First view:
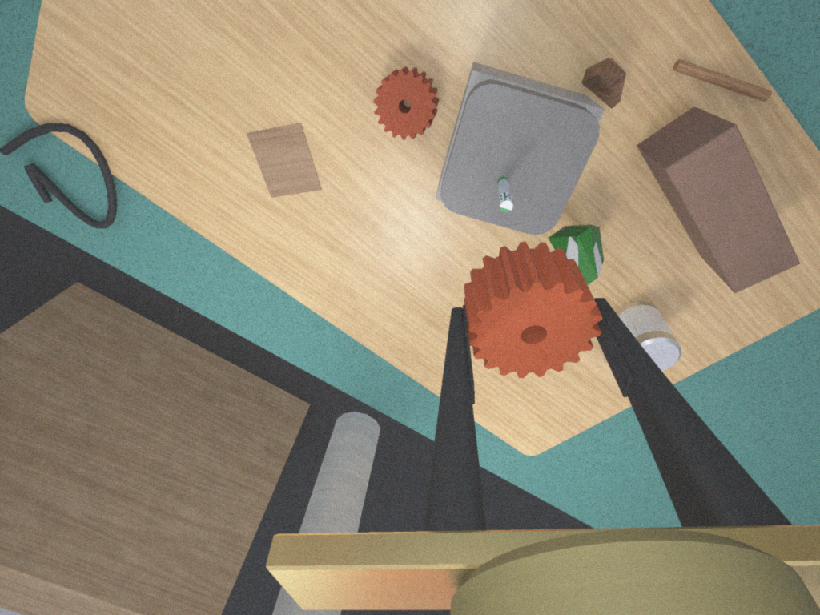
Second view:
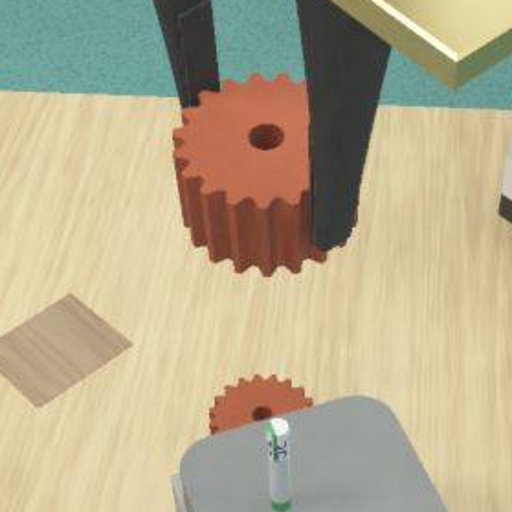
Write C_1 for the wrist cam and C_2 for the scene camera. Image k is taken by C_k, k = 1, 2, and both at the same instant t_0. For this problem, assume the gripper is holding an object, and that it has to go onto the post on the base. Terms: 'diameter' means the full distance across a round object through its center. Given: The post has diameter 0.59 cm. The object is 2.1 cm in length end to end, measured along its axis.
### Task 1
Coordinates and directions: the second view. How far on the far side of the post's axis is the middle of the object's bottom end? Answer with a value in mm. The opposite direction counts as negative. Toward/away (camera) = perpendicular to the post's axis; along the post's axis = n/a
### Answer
0

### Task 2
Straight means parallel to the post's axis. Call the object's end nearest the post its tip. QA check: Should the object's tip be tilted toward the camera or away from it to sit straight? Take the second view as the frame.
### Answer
The tip should be tilted 7° toward the camera.

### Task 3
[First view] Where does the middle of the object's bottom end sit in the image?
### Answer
(521, 291)

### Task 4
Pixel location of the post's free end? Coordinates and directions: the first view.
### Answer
(506, 206)

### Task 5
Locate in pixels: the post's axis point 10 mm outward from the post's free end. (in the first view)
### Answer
(507, 214)

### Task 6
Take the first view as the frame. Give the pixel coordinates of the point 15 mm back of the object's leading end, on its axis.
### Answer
(529, 321)

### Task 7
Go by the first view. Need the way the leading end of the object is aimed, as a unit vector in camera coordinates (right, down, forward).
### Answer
[0.03, -0.64, 0.77]

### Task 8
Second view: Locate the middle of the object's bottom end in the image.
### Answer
(270, 208)

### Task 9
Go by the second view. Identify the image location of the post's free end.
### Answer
(277, 427)

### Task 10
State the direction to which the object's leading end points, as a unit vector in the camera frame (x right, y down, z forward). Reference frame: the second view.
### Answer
[0.05, 0.54, 0.84]

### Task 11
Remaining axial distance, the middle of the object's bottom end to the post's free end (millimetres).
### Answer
76 mm

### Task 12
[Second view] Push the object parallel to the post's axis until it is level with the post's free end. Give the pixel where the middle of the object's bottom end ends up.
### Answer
(279, 427)

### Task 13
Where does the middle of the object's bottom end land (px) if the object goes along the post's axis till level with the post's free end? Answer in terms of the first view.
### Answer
(507, 205)

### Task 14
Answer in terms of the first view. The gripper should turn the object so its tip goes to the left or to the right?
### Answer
So the tip goes to the right.
